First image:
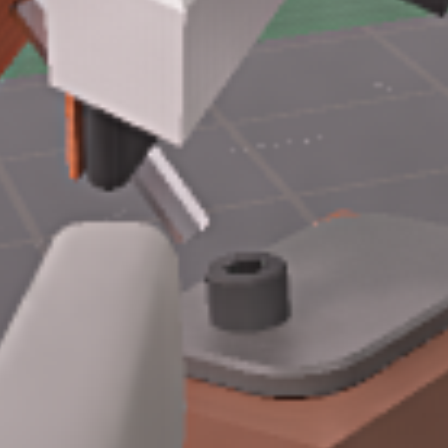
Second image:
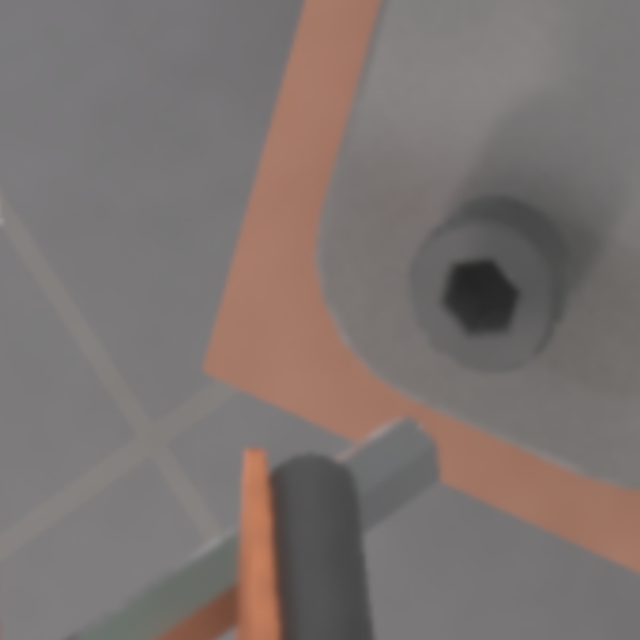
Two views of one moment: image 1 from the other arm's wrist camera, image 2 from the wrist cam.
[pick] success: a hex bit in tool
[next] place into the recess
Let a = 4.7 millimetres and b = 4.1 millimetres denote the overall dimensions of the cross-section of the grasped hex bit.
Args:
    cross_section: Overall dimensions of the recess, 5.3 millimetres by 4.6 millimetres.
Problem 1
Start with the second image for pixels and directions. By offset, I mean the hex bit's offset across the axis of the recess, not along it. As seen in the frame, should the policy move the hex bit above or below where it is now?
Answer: Above
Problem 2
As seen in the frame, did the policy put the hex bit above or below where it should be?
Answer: Below
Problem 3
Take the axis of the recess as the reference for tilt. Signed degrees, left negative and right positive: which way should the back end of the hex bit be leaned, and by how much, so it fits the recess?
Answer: +26.1°
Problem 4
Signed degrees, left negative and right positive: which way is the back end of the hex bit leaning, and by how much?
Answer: -26.1°
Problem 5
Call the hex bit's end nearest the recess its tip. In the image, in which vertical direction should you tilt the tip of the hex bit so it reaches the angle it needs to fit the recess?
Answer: Down
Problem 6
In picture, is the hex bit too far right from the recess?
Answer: No
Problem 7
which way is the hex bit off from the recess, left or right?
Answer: left
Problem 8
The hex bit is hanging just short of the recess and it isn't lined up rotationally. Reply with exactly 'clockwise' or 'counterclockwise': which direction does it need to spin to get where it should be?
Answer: clockwise
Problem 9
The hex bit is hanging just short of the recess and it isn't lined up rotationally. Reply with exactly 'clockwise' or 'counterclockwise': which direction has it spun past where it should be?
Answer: counterclockwise
